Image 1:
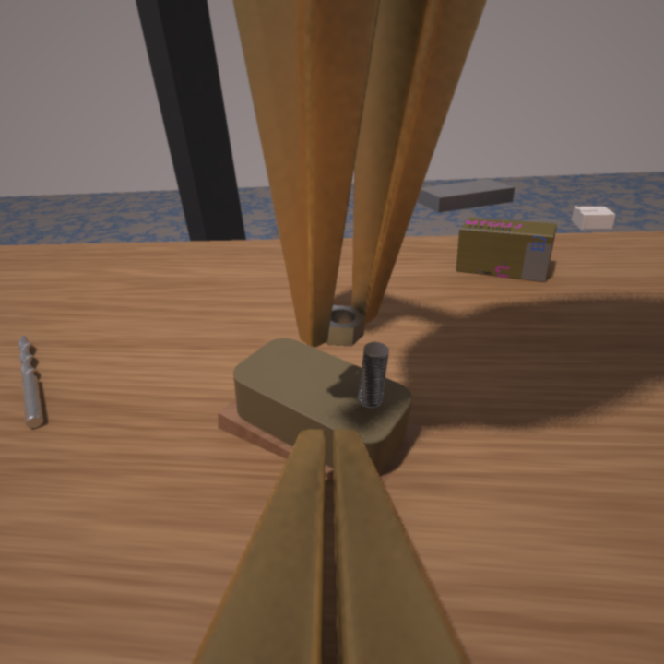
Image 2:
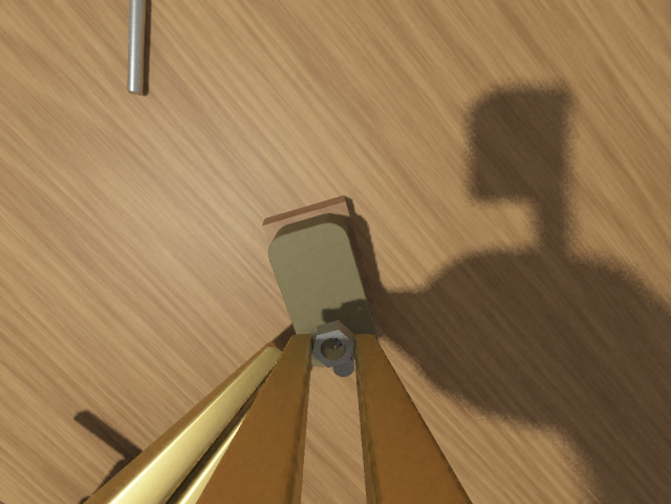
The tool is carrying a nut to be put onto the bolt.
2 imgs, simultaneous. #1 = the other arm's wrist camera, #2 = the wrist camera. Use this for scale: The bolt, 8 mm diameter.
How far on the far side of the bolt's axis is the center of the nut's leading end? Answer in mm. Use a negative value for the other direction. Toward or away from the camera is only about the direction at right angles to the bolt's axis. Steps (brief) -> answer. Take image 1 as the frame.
Image 1: leading end at (340, 334), bolt at (376, 348)
Image 2: leading end at (333, 338), bolt at (343, 368)
Let g be the gap along the axis, d the offset away from image 1's camera, and s the offset to the right in image 1
s ≈ -11.5 mm
In image 1 it looks 2.9 mm out along the axis: 0.82 g + 0.58 d + 0.03 s = 2.9
In image 2 it looks -10.1 mm out along the axis: 0.57 g - 0.52 d + 0.63 s = -10.1
Solving: g = 0.0 mm, d = 5.5 mm
Final answer: +5.5
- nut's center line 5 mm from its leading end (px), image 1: (341, 321)
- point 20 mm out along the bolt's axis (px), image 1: (383, 290)
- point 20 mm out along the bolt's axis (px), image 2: (345, 407)
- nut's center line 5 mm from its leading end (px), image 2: (333, 346)
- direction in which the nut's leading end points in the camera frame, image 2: [-0.01, -0.30, 0.95]
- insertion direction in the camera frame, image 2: [-0.01, -0.30, 0.95]
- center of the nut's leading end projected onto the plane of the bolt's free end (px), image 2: (333, 338)
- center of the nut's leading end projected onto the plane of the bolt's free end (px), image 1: (340, 335)
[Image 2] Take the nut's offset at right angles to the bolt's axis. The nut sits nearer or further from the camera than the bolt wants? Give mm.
Nearer, 12.3 mm.
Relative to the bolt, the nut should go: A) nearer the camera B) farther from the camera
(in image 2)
B
